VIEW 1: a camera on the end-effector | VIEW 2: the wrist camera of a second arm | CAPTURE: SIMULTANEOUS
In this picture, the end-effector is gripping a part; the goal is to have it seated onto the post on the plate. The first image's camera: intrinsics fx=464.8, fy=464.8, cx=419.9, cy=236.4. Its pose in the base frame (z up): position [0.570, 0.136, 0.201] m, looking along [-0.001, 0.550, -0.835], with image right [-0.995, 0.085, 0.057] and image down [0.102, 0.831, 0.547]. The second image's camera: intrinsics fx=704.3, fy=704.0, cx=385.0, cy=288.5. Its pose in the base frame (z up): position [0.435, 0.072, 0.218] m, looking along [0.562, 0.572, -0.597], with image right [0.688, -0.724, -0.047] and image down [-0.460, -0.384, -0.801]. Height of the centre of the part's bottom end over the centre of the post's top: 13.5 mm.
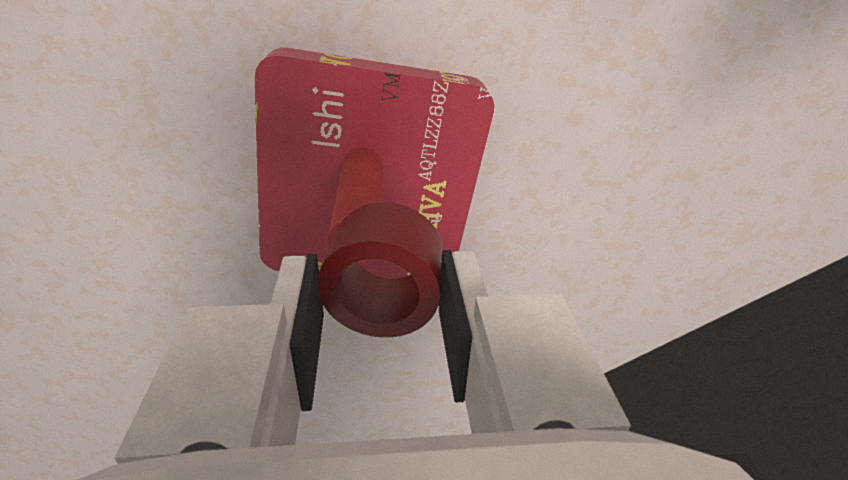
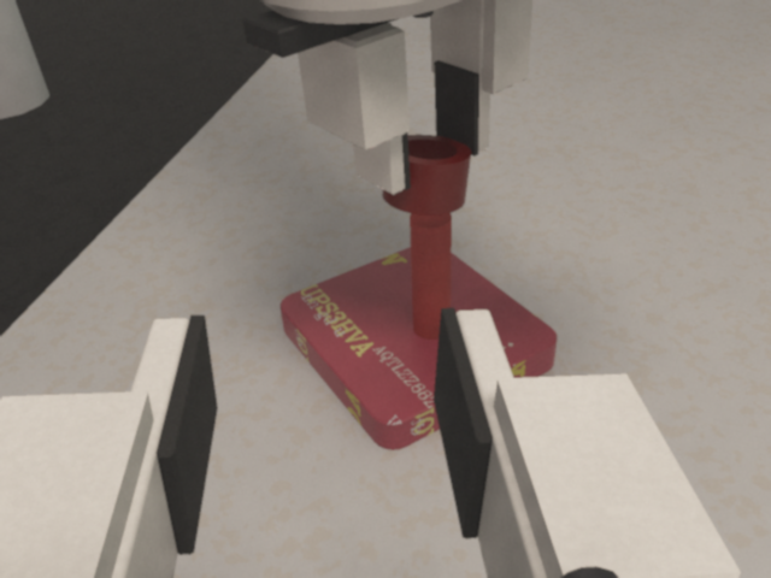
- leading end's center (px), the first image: (388, 249)
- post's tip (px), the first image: (354, 241)
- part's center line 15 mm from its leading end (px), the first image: (378, 290)
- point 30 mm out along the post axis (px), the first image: (345, 321)
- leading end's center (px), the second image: (423, 197)
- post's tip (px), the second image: (430, 216)
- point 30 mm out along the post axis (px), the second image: (429, 132)
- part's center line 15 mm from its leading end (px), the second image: (427, 151)
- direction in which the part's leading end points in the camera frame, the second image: [-0.06, 0.85, 0.52]
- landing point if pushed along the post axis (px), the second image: (424, 235)
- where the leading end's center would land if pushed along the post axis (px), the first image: (388, 219)

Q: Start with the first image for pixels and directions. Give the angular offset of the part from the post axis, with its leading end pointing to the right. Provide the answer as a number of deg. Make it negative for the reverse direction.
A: 8

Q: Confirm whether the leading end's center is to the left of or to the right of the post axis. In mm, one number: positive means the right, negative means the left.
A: 8.5

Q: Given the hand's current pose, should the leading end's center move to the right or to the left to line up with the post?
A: left

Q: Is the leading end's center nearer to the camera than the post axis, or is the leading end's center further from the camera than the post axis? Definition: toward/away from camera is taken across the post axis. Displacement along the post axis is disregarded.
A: nearer

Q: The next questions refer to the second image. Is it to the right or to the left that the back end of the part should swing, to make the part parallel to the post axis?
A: left

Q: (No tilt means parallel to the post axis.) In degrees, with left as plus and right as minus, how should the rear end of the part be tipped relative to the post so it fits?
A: +6°

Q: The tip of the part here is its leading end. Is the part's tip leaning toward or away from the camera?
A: It's leaning toward the camera.

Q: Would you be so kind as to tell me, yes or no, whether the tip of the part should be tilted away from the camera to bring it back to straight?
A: Yes
